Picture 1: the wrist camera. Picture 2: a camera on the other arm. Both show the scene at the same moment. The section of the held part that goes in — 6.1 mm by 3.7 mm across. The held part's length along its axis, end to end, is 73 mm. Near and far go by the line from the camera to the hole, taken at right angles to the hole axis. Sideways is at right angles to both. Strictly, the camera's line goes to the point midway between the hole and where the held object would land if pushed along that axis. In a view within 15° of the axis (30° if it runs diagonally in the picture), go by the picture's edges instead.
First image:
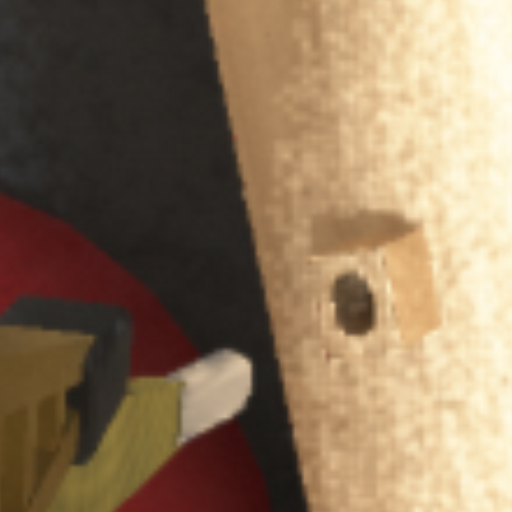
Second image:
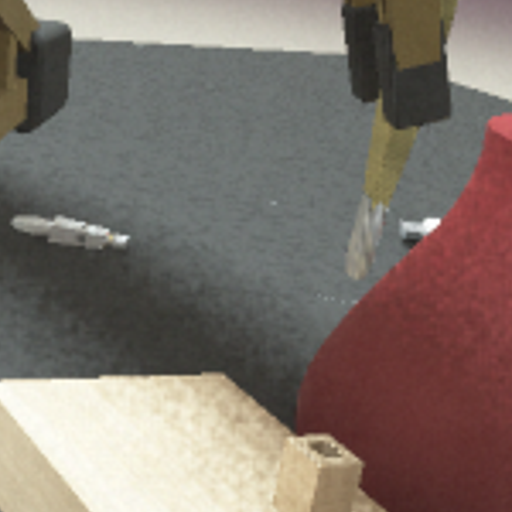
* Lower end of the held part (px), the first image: (239, 377)
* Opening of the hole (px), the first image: (353, 304)
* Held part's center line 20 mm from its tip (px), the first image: (123, 435)
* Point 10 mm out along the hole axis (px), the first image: (318, 323)
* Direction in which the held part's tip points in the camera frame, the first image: [0.47, -0.25, 0.84]
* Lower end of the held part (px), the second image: (355, 275)
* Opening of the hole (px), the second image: (324, 448)
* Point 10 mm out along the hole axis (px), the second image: (336, 397)
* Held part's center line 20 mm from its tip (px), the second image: (386, 159)
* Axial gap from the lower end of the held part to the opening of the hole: 32.1 mm
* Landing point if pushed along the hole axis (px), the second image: (316, 448)
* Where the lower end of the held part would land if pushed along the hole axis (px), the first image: (365, 307)

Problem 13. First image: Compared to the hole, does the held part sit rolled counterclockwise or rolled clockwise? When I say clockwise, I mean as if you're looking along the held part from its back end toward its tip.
Clockwise

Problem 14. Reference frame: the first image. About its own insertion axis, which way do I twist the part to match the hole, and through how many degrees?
Counterclockwise, through 18 degrees.

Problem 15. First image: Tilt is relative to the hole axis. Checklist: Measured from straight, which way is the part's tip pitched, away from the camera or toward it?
The tip is pitched 3° toward the camera.

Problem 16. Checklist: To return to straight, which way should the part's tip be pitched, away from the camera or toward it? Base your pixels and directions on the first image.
The tip should be pitched 3° away from the camera.

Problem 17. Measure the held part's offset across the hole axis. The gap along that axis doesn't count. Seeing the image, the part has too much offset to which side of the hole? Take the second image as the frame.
The left
